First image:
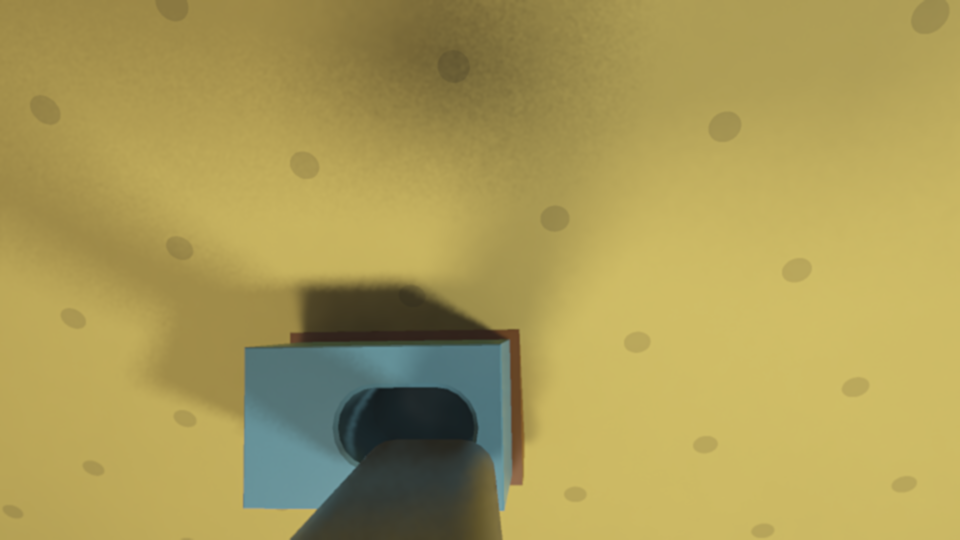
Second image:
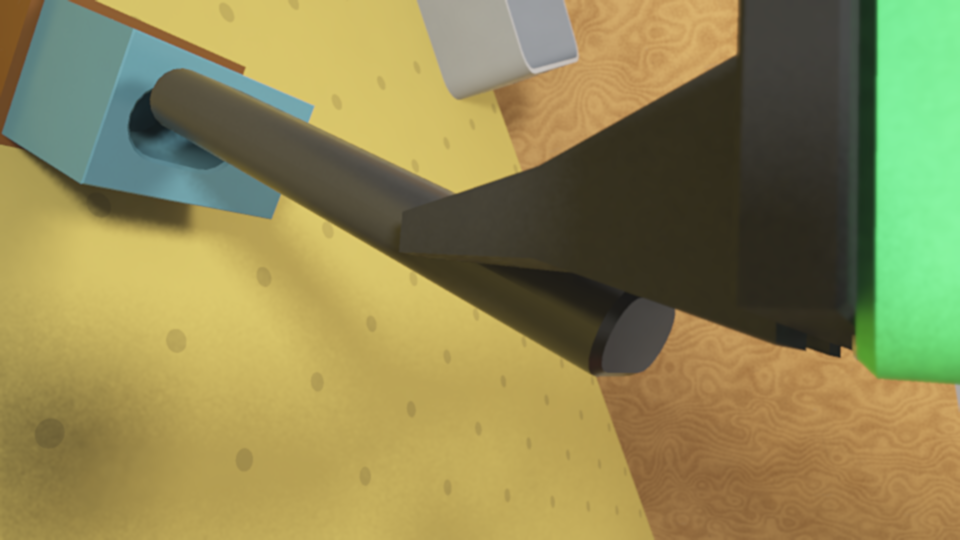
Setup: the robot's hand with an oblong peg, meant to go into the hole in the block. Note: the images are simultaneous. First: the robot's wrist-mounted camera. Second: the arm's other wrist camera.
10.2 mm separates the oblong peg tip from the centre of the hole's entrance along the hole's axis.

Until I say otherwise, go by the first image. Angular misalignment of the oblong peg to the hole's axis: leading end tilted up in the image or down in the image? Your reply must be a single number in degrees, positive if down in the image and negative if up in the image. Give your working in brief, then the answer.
Leading end at (429, 473)
30 mm back along its center line: (414, 513)
If it were straight, that would be at (395, 517)
The difference has a component of 3.4 px up in the image
At about 6.82 px/mm, that's 3.4 / 6.82 = 0.5 mm
Its back end leans asin(0.5 / 30) = 1° that way, so its leading end points down in the image
Final answer: +1
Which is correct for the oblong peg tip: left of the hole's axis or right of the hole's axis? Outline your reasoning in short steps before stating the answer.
Leading end at (429, 473), hole at (404, 427)
Gap along the axis ≈ 10.2 mm
Pushed straight in, it lands at (437, 462)
Its miss has a component of 32.7 px right
Scale that way ≈ 4.73 px/mm
Offset = 32.7 / 4.73 = 6.9 mm
Final answer: right
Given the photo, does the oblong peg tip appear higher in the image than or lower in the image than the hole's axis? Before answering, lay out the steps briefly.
Leading end at (429, 473), hole at (404, 427)
Gap along the axis ≈ 10.2 mm
Pushed straight in, it lands at (437, 462)
Its miss has a component of 34.2 px down in the image
Scale that way ≈ 4.86 px/mm
Offset = 34.2 / 4.86 = 7.0 mm
Final answer: lower
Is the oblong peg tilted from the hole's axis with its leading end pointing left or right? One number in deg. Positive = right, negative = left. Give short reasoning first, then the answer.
Leading end at (429, 473)
30 mm back along its center line: (414, 513)
If it were straight, that would be at (395, 517)
The difference has a component of 18.3 px right
At about 6.57 px/mm, that's 18.3 / 6.57 = 2.8 mm
Its back end leans asin(2.8 / 30) = 5° that way, so its leading end points left
Final answer: -5
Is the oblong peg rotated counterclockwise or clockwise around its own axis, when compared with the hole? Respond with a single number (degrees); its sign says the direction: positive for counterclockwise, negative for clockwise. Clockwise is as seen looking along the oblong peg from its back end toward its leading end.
-1
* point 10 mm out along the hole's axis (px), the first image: (394, 435)
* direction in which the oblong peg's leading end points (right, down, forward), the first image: [0.00, 0.09, 1.00]
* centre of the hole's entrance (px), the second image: (189, 131)
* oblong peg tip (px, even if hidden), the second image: (203, 107)
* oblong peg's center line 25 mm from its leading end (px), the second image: (272, 143)
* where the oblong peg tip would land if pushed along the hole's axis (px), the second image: (175, 94)
